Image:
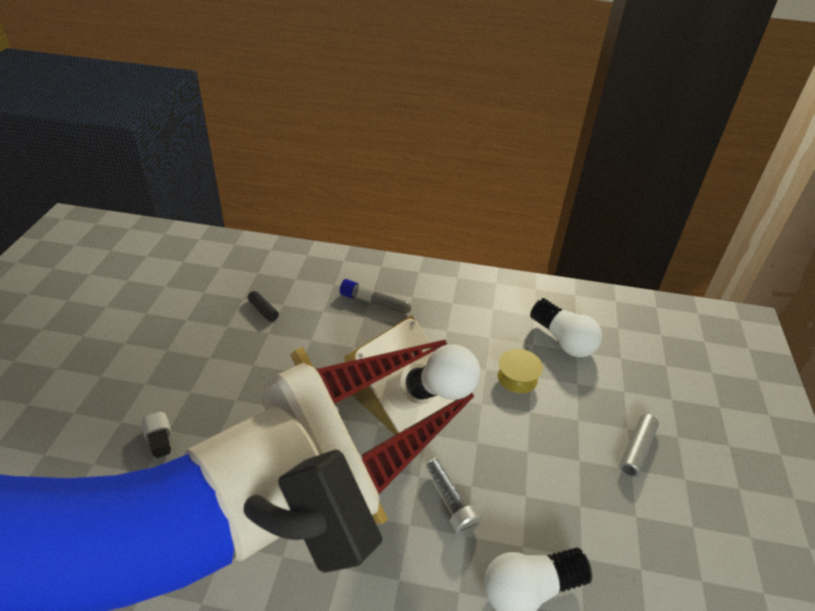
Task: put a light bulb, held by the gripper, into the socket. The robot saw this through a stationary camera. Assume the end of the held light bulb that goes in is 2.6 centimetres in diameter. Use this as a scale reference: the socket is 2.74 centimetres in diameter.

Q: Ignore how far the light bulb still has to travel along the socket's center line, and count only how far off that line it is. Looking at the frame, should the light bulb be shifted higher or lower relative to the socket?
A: Higher

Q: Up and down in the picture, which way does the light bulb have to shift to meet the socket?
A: Up
